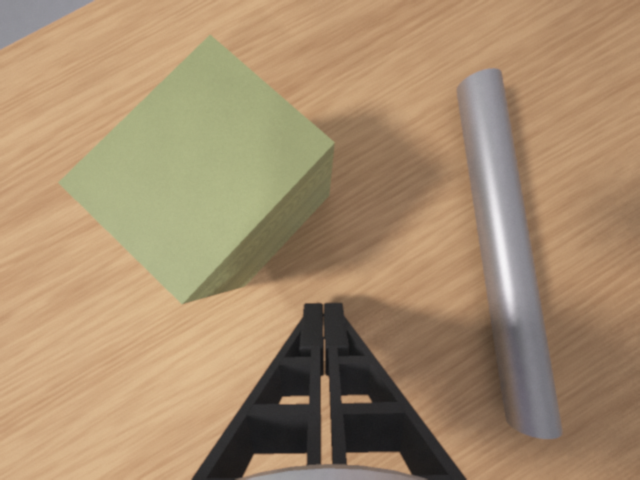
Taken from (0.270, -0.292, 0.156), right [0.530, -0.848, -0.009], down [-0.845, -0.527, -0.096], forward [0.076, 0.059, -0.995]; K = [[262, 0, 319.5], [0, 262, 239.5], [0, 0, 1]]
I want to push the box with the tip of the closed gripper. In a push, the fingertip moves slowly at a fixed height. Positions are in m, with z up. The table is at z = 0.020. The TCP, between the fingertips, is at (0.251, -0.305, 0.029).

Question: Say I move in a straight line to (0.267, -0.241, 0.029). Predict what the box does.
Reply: It slides, and turns clockwise by about 30° (seen from above).
